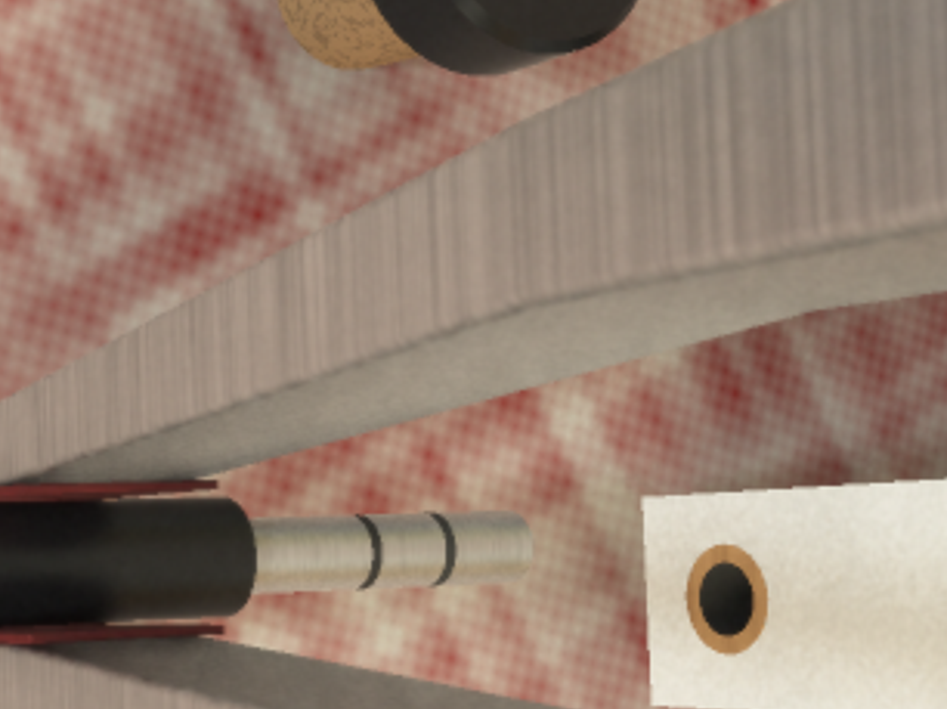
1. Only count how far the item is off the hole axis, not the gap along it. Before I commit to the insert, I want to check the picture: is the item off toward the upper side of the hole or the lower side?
It's off toward the upper side in the picture.
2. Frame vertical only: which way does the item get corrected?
Toward the bottom
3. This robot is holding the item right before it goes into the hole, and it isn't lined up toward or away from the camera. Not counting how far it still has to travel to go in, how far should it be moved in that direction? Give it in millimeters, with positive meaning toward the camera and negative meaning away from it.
-0.8 mm
